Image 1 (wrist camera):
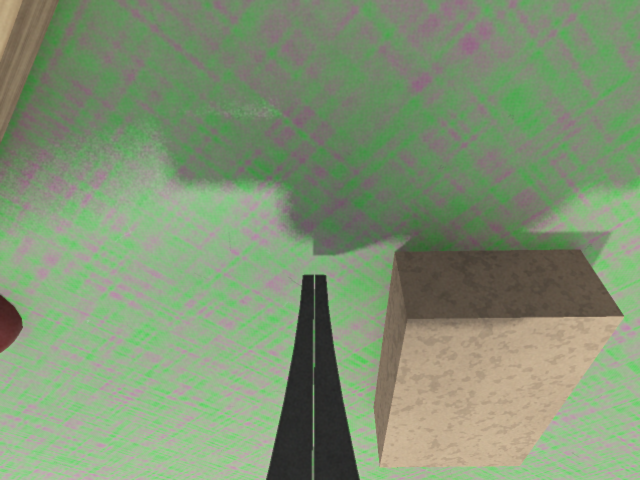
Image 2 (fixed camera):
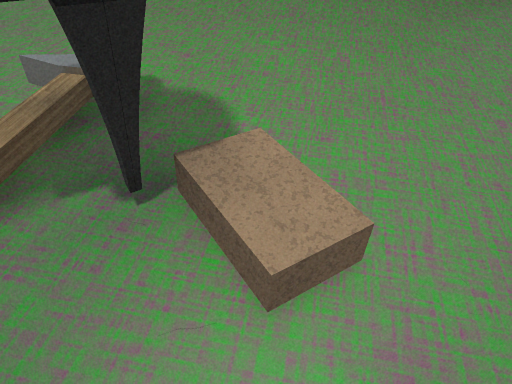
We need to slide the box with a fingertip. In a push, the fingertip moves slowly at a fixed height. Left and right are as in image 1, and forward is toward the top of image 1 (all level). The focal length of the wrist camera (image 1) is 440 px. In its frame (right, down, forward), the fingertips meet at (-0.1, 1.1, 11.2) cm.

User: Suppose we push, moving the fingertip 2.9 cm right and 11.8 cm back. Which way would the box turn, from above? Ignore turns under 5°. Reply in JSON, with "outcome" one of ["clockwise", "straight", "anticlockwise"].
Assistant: {"outcome": "straight"}

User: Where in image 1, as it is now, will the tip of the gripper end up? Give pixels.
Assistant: (382, 470)

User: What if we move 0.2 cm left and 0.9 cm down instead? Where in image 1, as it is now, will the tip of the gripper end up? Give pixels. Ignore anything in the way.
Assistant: (305, 258)

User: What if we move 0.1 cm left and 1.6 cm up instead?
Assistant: (307, 333)

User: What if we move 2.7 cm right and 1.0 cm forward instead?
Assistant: (427, 252)
